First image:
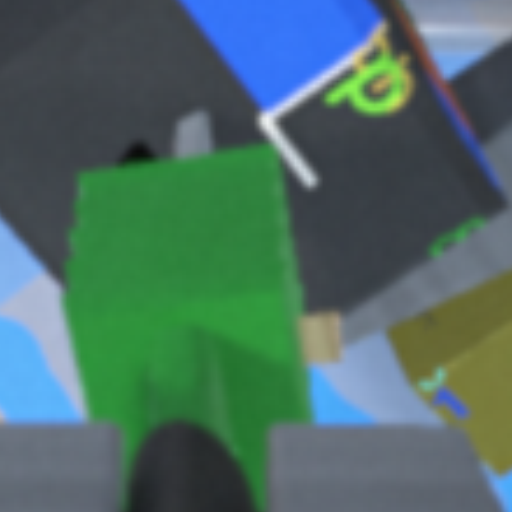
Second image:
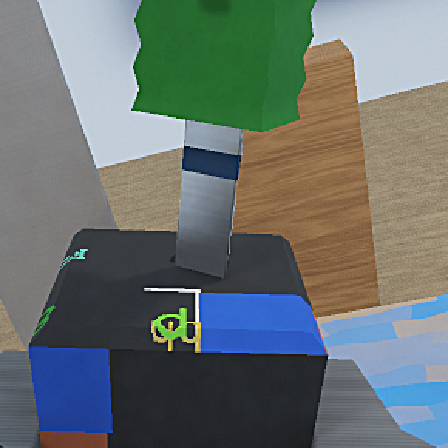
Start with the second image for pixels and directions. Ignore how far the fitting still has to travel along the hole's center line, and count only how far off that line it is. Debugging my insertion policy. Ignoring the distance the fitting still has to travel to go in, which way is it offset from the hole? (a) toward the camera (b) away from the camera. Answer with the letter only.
a

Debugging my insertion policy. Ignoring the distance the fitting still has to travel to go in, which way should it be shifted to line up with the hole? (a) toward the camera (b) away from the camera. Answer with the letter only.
b

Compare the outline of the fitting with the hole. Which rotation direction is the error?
Clockwise

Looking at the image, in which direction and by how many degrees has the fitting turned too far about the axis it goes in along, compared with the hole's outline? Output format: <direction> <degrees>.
clockwise 26.2

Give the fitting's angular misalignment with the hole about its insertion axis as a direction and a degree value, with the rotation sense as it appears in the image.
clockwise 26.2 deg

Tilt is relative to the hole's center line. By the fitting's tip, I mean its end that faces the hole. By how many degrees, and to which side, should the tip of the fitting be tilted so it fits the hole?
3.0° to the right

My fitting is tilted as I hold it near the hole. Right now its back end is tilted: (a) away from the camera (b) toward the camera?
a

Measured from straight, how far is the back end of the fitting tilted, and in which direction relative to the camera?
3.6°, away from the camera
